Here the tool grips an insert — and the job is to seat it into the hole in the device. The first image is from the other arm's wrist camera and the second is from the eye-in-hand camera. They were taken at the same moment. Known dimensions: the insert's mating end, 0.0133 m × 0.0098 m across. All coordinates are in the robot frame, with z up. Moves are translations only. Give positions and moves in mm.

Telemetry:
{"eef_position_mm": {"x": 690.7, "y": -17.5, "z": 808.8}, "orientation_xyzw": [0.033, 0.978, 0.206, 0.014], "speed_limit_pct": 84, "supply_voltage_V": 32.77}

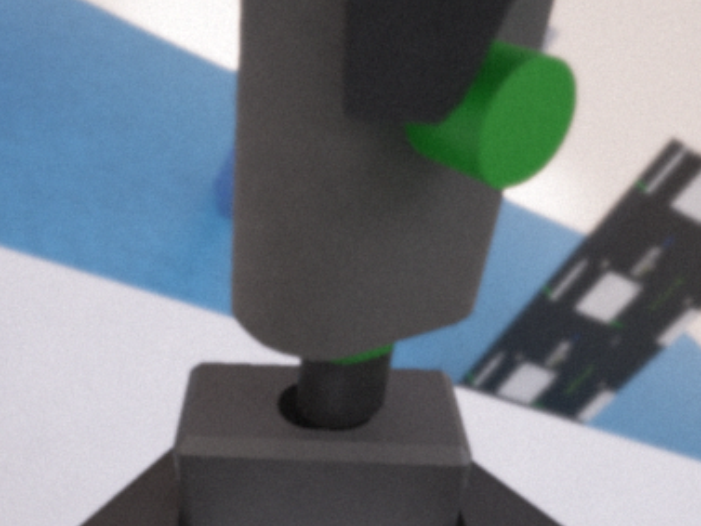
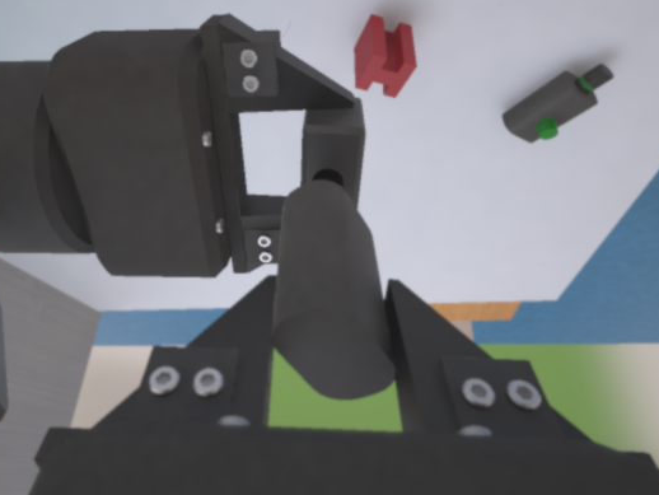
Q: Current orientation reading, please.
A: [0.033, 0.978, 0.206, 0.014]
